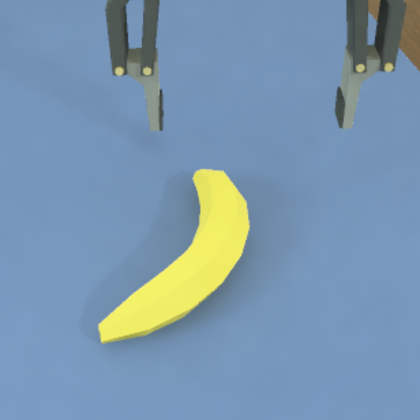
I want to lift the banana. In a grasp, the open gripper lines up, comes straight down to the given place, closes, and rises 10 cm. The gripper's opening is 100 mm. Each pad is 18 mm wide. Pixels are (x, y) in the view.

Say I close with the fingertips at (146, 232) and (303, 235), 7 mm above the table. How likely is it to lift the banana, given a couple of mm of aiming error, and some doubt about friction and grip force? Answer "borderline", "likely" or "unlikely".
likely
